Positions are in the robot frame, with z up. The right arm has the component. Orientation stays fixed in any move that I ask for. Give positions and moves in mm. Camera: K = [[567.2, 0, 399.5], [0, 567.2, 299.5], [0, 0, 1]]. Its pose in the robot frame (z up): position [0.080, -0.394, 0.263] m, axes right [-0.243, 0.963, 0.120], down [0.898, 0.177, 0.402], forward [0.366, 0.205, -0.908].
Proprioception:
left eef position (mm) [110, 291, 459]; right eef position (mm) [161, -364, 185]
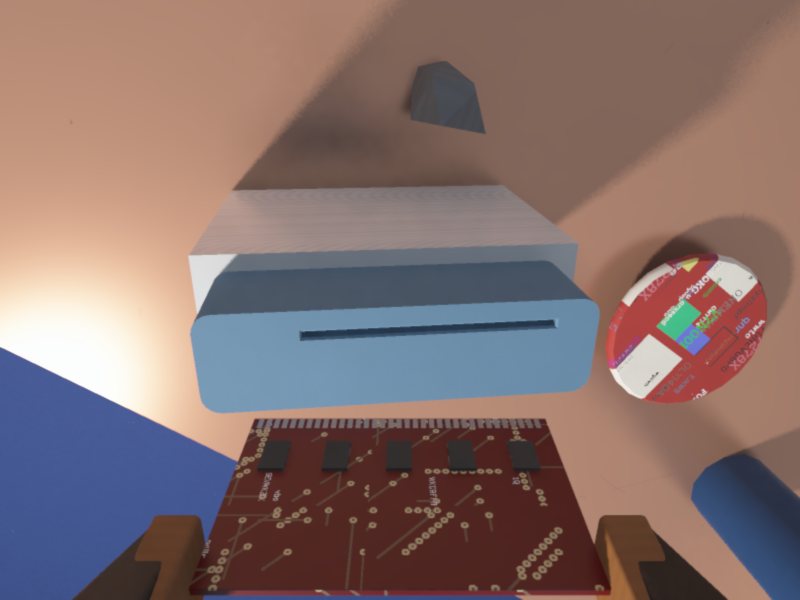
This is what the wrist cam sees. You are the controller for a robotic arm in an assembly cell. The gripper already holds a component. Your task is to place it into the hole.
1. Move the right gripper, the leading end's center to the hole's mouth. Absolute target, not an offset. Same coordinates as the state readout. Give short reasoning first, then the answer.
Now at [161, -364, 185]
Move by [-15, 9, -25]
x: 161 - 15 = 146
y: -364 + 9 = -355
z: 185 - 25 = 160
Final answer: [146, -355, 160]

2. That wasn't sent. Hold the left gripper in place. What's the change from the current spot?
[0, 0, 0]
